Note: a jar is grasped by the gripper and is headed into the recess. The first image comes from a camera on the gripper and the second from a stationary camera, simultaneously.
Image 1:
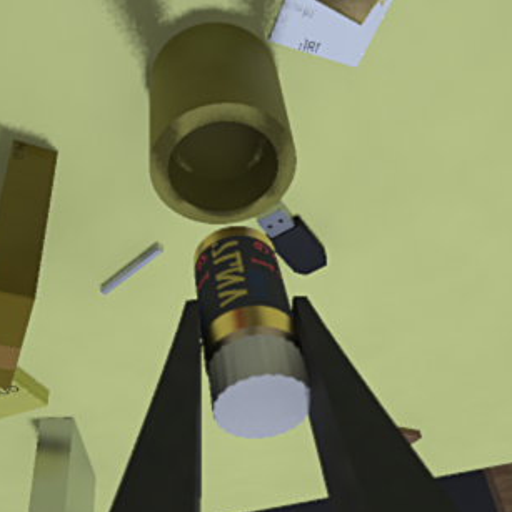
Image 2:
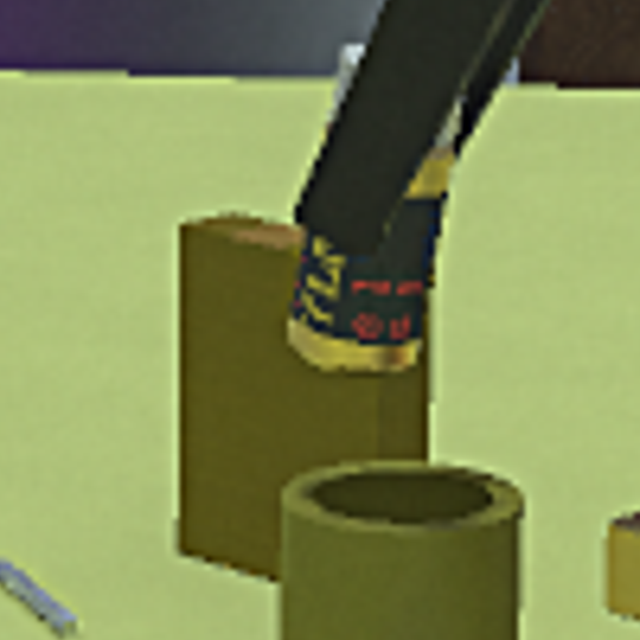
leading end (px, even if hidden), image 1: (233, 256)
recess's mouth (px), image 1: (223, 169)
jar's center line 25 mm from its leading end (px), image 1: (244, 314)
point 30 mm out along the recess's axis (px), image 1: (231, 241)
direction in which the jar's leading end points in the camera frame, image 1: [-0.10, -0.69, 0.72]
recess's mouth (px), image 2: (403, 496)
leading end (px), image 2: (350, 355)
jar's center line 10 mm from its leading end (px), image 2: (359, 304)
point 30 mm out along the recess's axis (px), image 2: (407, 338)
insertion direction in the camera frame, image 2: [-0.07, 0.96, 0.26]
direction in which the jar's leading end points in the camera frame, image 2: [-0.23, 0.92, 0.31]
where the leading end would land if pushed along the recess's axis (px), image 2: (347, 491)
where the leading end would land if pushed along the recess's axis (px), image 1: (226, 196)
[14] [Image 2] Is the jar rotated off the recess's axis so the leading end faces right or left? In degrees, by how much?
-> 9° left
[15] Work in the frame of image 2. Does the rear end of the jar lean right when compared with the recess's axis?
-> yes
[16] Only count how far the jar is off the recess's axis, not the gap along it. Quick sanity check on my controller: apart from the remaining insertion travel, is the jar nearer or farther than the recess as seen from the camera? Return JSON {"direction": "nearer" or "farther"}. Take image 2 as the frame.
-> {"direction": "farther"}
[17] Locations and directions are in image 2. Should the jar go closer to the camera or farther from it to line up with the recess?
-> Closer
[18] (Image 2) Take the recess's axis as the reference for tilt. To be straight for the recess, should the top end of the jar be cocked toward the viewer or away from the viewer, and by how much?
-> Away from the viewer, 5°
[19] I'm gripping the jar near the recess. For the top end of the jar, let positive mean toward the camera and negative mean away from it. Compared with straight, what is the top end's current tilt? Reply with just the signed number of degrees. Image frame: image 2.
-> 5
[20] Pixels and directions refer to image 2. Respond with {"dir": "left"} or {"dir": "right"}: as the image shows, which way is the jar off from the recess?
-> {"dir": "left"}
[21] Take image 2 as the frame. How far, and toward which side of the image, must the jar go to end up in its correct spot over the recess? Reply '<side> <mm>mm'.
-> right 10.1mm
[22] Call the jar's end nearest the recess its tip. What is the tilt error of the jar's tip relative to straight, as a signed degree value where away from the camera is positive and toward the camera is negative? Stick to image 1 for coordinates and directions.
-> +9°
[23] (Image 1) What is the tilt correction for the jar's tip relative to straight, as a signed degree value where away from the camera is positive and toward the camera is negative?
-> -9°
